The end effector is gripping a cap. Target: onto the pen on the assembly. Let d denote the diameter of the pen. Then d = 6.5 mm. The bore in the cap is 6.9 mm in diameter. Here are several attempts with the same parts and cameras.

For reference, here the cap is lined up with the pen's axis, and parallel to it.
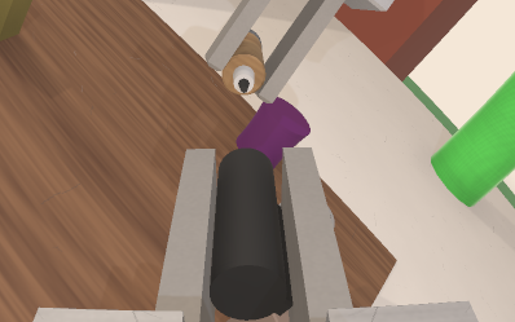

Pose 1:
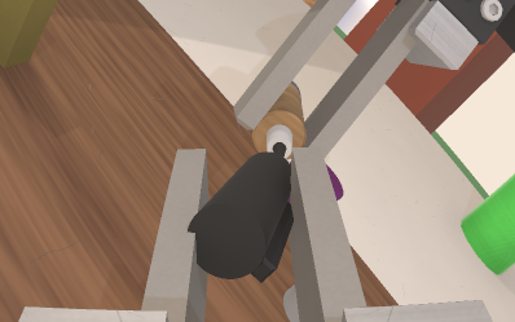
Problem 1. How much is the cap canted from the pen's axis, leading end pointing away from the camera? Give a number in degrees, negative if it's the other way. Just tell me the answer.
10.8
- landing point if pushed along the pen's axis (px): (269, 151)

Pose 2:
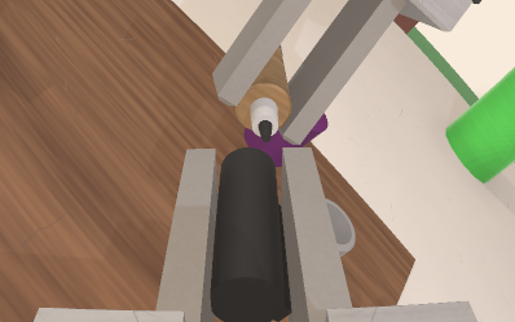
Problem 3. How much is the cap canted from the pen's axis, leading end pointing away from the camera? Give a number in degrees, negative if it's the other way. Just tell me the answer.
3.2
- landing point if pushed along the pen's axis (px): (247, 139)

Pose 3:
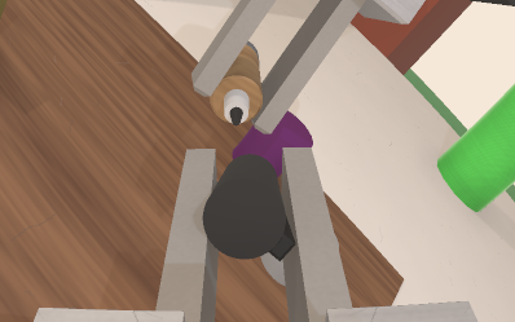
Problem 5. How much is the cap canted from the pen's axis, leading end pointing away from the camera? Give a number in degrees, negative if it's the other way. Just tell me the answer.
23.8
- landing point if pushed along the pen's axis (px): (248, 134)

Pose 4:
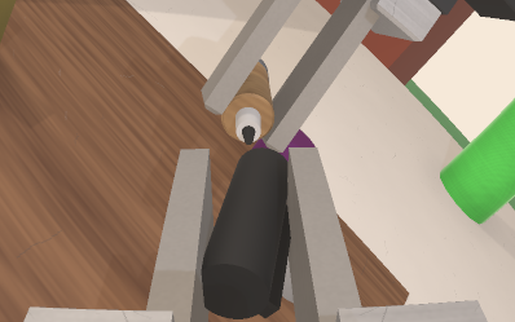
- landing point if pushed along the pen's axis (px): (260, 134)

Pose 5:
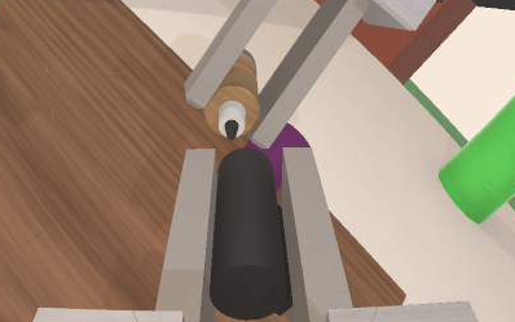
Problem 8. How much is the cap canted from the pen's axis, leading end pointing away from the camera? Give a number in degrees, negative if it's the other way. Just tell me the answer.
0.0
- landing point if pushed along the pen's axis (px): (245, 144)

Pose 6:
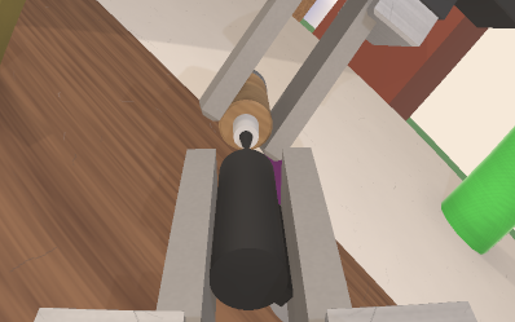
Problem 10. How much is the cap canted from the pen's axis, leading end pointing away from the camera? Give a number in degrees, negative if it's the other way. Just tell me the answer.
0.0
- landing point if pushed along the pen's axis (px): (245, 145)

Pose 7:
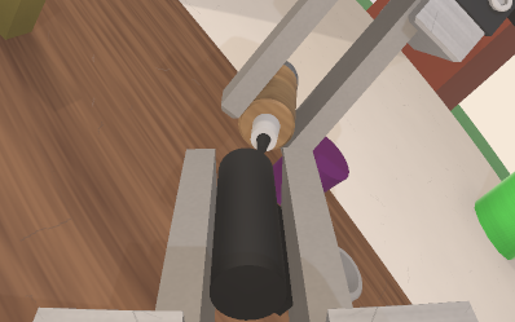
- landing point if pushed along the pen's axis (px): (251, 149)
